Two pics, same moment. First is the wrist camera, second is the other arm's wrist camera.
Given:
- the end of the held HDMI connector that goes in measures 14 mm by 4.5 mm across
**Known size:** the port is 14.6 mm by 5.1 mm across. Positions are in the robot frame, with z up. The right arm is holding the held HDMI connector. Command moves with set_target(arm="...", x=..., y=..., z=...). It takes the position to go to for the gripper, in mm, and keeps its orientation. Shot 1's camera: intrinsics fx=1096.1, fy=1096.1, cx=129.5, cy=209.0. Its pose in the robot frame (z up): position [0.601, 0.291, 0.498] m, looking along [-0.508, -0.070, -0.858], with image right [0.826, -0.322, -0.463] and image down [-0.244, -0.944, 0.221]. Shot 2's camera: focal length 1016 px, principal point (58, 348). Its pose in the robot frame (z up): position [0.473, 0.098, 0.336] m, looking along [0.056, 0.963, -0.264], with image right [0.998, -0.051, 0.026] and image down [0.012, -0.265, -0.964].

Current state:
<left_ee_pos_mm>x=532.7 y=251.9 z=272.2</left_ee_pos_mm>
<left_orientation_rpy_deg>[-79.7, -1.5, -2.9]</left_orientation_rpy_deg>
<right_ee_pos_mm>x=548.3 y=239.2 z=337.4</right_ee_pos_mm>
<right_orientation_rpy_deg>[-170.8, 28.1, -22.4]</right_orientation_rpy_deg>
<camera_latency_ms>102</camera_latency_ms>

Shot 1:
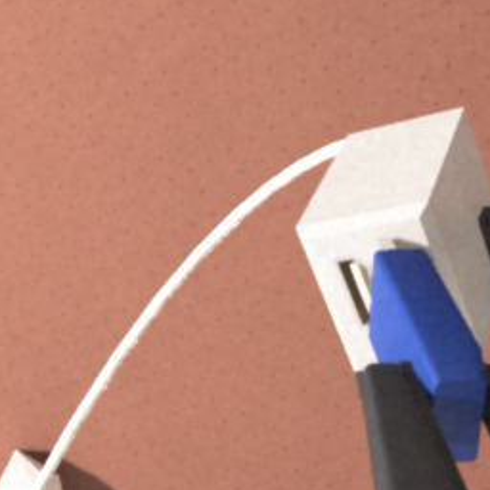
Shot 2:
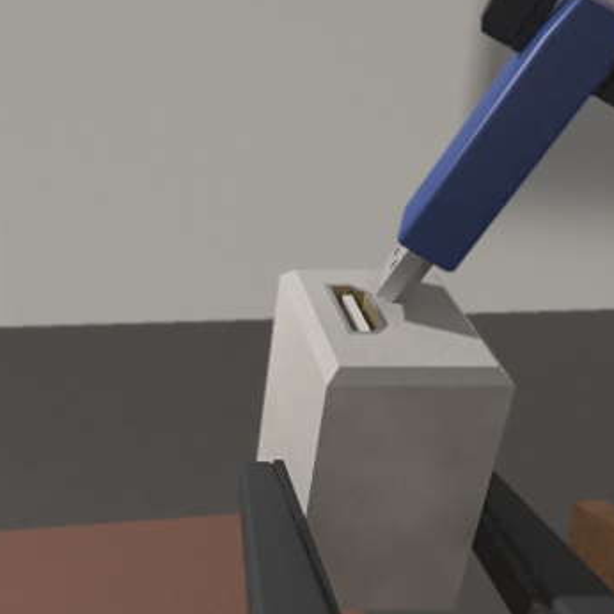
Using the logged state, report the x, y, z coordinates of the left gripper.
x=532.7 y=251.9 z=272.2
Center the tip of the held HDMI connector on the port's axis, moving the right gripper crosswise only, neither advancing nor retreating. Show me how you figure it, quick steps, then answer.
Now at x=548.3 y=239.2 z=337.4
Move by x=-6.6 y=-3.9 z=-1.3
x: 548.3 - 6.6 = 541.7
y: 239.2 - 3.9 = 235.3
z: 337.4 - 1.3 = 336.1
Answer: set_target(arm="right", x=541.7, y=235.3, z=336.1)
